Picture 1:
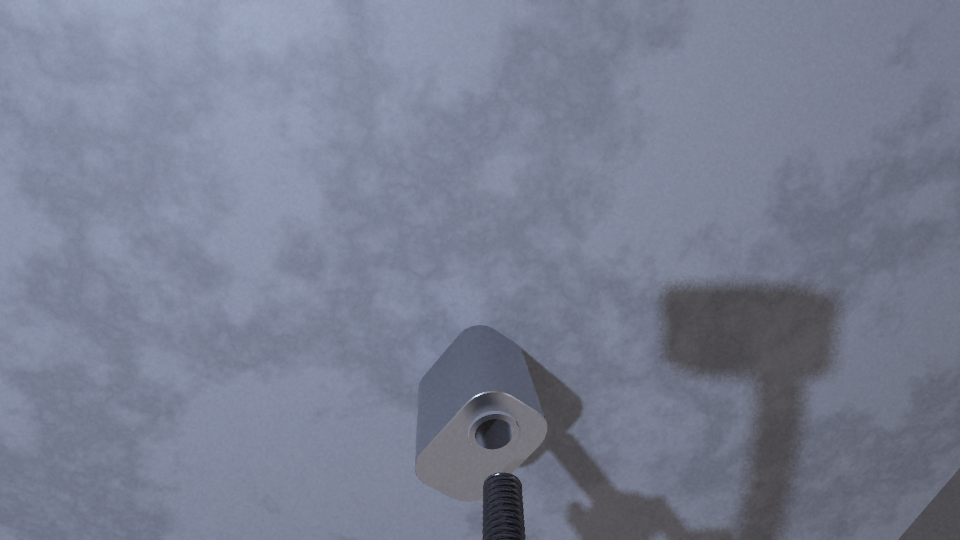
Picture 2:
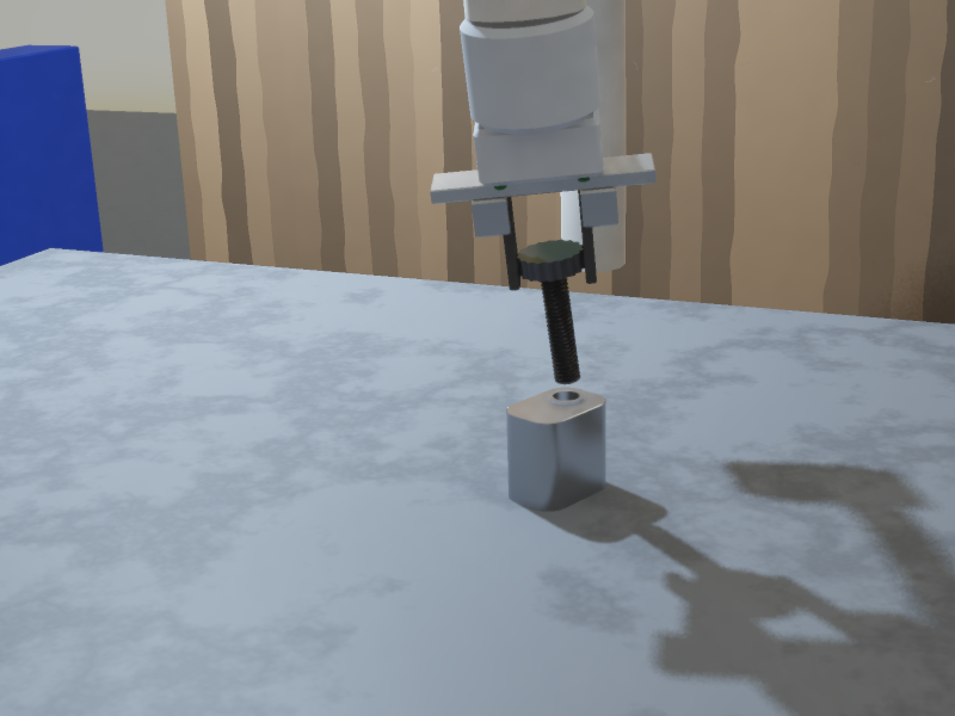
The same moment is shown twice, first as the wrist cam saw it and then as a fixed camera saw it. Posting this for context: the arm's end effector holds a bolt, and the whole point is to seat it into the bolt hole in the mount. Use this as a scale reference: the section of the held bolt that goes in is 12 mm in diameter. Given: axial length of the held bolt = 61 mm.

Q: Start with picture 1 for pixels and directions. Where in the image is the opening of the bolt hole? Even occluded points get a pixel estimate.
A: (494, 434)

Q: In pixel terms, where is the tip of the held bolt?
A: (502, 484)

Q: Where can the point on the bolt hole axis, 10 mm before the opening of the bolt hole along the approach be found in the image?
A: (498, 458)

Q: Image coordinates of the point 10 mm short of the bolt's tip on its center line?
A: (503, 515)

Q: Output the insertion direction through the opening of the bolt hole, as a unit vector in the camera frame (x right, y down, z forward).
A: [-0.09, -0.37, 0.92]

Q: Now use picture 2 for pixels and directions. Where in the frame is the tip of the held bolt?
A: (567, 379)

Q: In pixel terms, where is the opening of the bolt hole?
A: (566, 395)

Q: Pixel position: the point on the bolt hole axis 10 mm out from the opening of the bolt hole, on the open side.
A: (566, 375)

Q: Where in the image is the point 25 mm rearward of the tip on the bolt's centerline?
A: (560, 327)

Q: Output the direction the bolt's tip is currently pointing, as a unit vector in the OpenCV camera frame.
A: [0.15, 0.91, 0.39]

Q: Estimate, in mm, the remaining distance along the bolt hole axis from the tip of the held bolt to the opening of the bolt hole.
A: 11.3 mm

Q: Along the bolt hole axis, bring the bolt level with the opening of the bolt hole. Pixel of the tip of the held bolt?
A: (567, 403)

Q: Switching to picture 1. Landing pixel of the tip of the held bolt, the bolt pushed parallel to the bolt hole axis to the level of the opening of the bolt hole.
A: (497, 456)

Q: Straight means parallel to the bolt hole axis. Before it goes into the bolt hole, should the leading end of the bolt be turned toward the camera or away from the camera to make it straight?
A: away

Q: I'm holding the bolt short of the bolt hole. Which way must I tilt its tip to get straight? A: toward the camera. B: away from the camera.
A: B

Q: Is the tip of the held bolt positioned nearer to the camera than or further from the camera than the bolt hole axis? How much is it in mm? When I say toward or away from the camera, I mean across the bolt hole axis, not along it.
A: 9.2 mm further

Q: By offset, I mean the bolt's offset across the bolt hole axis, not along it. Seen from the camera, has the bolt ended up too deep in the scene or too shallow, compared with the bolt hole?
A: Too deep

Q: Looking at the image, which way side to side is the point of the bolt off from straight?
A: Right

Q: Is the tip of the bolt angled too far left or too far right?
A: Too far right

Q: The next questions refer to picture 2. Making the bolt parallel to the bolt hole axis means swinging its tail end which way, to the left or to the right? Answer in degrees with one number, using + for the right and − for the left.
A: 7

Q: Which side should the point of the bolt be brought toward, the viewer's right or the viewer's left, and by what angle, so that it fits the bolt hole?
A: The viewer's left, 7°
